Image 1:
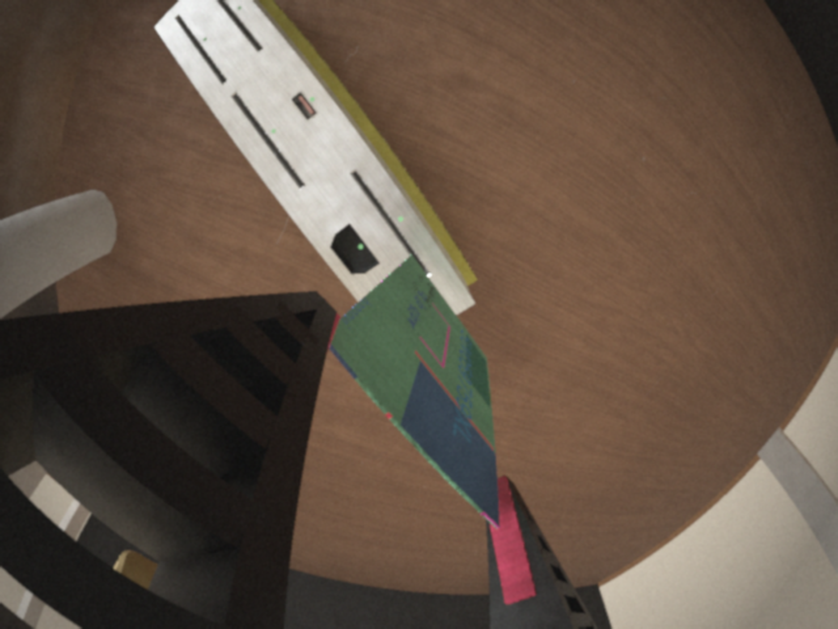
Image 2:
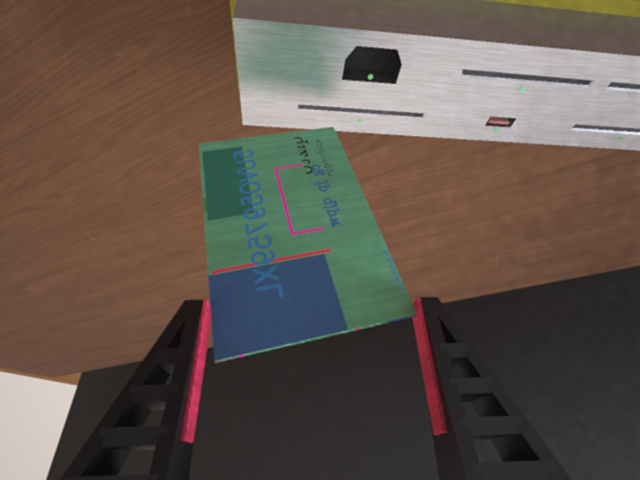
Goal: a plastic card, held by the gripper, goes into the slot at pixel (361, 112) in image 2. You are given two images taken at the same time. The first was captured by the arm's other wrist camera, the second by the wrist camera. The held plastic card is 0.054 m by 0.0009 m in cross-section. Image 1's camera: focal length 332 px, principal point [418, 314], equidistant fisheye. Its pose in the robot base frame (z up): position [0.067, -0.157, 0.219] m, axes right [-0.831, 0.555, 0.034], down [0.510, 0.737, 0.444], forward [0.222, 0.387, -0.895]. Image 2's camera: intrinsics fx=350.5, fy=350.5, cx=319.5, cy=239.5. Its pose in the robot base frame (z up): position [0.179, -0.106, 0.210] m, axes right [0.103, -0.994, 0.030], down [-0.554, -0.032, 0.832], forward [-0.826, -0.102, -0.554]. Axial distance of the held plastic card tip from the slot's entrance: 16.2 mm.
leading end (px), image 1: [450, 308]
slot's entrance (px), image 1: [391, 224]
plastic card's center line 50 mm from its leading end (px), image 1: [440, 363]
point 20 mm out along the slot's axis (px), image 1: [389, 235]
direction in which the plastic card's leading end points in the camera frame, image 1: [0.14, -0.31, 0.94]
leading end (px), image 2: [268, 135]
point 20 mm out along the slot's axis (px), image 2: [366, 143]
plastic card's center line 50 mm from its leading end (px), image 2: [293, 231]
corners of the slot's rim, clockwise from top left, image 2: [299, 105], [423, 114], [421, 118], [299, 109]
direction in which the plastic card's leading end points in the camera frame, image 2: [-0.24, -0.78, 0.57]
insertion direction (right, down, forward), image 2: [-0.03, -0.83, 0.55]
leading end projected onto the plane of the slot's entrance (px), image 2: [270, 110]
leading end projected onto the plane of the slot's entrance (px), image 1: [446, 293]
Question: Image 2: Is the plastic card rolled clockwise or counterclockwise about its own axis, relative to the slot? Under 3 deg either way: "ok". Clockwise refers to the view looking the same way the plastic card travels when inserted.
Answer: counterclockwise
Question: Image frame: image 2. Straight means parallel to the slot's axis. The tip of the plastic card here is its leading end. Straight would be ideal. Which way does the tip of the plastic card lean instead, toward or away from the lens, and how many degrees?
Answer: Away from the lens, 2°
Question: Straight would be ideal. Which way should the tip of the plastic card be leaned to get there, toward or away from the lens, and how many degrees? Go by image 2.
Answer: Toward the lens, 2°
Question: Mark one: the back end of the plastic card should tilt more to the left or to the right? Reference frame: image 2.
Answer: left
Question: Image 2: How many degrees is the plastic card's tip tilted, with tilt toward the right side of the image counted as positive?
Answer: -12°
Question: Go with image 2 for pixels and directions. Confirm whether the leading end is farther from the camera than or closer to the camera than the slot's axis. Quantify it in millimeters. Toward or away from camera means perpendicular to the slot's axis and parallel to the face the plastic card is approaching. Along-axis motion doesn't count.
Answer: closer, 2.9 mm
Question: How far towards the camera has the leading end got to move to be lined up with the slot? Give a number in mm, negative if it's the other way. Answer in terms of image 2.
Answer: -2.9
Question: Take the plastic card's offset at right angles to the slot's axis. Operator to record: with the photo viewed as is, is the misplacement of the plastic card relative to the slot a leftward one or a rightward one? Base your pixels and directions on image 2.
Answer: Leftward
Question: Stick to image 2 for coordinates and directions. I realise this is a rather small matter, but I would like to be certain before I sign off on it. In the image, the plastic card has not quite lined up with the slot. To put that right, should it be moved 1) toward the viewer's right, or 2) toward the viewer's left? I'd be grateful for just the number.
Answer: 1
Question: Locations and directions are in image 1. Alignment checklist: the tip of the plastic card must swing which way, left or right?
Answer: left
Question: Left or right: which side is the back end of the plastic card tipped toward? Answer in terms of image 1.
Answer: Left
